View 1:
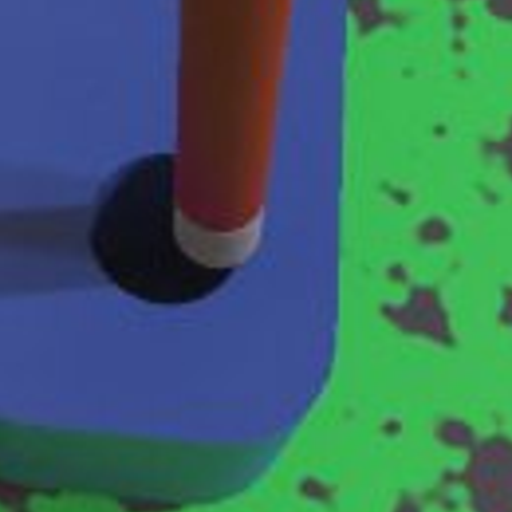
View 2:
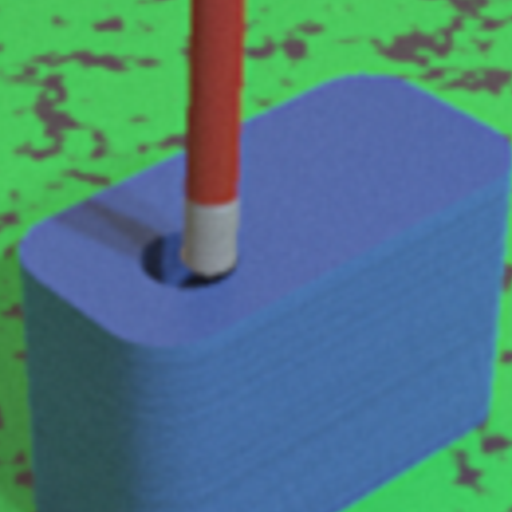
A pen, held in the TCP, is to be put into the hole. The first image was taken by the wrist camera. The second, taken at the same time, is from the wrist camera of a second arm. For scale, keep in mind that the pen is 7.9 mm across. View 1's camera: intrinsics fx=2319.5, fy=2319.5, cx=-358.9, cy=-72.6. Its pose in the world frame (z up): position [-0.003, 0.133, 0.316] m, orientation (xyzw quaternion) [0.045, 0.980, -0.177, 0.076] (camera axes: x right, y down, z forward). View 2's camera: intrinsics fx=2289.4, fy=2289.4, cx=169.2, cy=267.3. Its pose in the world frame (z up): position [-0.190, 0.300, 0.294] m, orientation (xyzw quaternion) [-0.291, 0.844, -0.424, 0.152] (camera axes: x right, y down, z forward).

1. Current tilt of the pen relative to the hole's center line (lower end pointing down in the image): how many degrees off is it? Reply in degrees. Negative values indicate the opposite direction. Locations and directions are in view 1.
5

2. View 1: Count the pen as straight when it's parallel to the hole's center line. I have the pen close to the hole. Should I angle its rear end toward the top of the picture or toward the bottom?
Bottom

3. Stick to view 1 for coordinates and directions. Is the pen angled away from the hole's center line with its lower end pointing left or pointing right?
right

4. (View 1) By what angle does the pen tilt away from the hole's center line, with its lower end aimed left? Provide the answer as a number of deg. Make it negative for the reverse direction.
-2

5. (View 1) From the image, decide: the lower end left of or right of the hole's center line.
right

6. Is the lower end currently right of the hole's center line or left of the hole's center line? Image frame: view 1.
right

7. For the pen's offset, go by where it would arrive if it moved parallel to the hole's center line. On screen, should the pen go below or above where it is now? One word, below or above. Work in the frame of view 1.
above

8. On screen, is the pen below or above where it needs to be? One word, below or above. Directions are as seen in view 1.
below
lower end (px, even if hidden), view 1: x=216, y=230
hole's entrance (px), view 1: x=166, y=228
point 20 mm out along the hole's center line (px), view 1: x=176, y=178
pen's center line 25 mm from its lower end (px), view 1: x=224, y=142
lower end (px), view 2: x=208, y=264
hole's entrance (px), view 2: x=188, y=259
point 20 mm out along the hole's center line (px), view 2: x=187, y=147
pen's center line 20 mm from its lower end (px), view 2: x=212, y=144
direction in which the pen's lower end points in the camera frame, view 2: [-0.02, 0.85, 0.53]
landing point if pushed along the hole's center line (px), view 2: x=208, y=273
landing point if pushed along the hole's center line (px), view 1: x=215, y=234
